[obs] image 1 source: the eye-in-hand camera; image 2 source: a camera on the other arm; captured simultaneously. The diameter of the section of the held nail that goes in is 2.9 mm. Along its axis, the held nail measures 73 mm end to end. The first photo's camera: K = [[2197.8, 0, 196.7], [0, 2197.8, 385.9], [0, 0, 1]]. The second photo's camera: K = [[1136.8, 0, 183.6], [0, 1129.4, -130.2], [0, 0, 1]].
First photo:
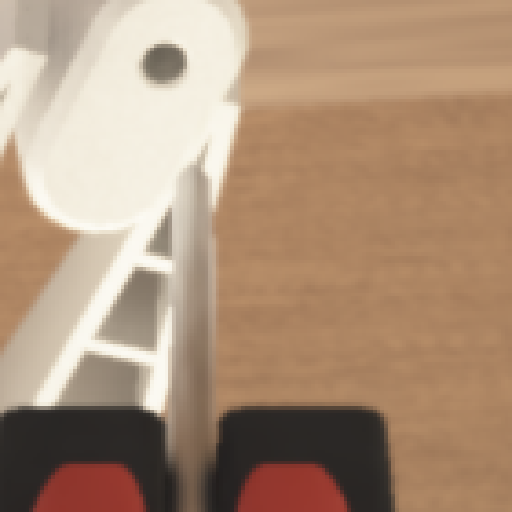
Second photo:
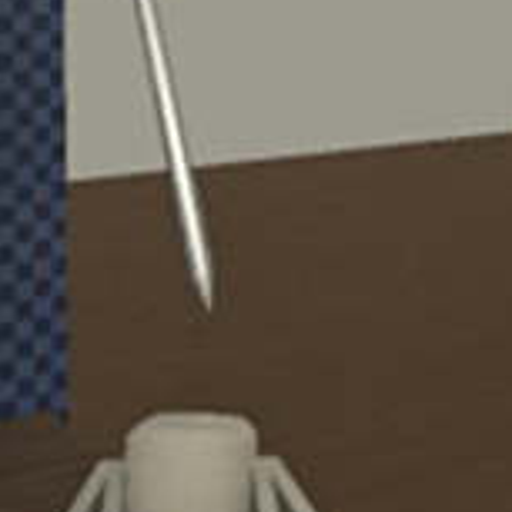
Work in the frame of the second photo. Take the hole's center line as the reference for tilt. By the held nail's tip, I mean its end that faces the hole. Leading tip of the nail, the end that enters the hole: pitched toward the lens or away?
Toward the lens
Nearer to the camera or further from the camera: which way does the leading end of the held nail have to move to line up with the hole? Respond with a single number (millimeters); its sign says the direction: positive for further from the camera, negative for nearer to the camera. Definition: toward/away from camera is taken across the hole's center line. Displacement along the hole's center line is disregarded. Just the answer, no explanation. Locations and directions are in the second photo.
2.1
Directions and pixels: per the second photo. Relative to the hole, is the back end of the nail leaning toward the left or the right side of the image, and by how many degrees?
Toward the left side, 14 degrees
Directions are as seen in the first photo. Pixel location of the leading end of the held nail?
[192, 163]
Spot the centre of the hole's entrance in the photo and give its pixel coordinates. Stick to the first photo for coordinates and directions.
[165, 65]
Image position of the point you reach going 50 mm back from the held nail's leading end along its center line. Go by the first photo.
[191, 492]
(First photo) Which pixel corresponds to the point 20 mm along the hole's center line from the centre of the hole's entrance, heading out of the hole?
[213, 196]
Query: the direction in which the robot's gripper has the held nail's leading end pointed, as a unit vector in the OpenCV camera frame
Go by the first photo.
[0.00, -0.46, 0.89]
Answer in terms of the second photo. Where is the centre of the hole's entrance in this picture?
[199, 418]
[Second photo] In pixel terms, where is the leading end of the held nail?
[209, 311]
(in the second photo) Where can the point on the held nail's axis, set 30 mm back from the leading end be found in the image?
[160, 71]
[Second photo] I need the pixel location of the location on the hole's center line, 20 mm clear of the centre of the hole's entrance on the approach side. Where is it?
[203, 238]
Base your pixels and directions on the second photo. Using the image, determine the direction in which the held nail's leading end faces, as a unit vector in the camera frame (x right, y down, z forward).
[0.20, 0.87, -0.45]
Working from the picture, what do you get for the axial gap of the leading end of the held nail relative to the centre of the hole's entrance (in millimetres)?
11.6 mm
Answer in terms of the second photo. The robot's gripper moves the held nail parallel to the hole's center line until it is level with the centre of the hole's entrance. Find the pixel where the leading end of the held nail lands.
[206, 420]
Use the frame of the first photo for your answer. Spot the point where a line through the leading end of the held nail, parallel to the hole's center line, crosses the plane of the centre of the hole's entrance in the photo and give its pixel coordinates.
[165, 89]
